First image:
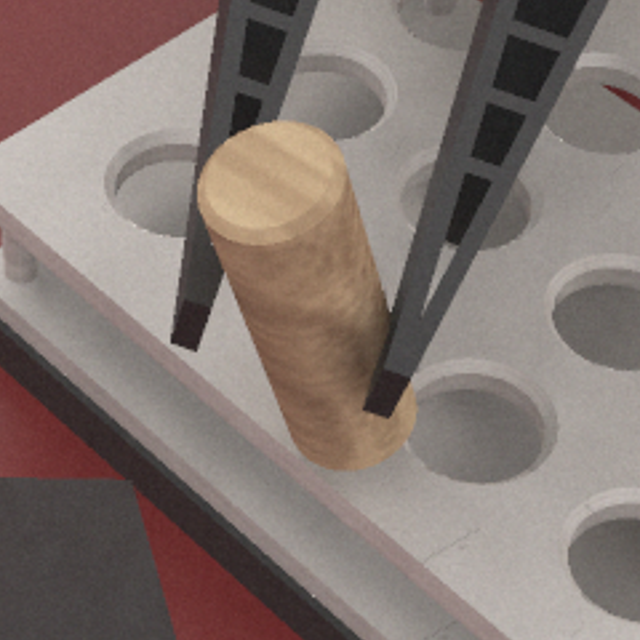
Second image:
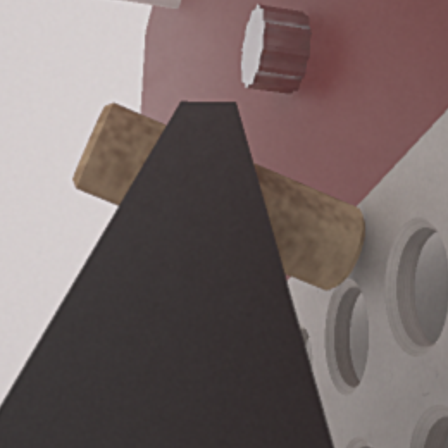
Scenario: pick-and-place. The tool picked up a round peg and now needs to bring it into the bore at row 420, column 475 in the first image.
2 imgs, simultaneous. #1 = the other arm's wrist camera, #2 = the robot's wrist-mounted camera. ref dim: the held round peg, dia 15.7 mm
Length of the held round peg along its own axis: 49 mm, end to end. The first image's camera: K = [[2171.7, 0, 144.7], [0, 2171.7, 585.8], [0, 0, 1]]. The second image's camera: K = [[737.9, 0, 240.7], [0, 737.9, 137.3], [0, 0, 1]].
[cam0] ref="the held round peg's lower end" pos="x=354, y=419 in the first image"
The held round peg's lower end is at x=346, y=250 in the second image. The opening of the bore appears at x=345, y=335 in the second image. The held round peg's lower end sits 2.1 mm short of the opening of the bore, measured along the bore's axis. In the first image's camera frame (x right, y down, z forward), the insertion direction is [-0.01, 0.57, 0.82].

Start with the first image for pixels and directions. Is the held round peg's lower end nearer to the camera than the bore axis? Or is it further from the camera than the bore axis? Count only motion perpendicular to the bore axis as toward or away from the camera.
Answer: nearer

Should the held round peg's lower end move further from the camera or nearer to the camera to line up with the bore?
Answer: further

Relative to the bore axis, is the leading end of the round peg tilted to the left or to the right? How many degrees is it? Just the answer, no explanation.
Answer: right, 14°

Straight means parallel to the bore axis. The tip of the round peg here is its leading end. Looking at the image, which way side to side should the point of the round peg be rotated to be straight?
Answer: Left

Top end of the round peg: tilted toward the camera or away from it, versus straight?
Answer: Toward
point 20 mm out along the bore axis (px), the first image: x=498, y=310
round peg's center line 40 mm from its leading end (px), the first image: x=286, y=225
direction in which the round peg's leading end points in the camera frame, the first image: [0.26, 0.45, 0.85]
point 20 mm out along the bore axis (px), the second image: x=237, y=329
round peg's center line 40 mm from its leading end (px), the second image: x=137, y=162
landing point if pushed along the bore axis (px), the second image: x=357, y=251
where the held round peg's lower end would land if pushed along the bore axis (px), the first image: x=352, y=430
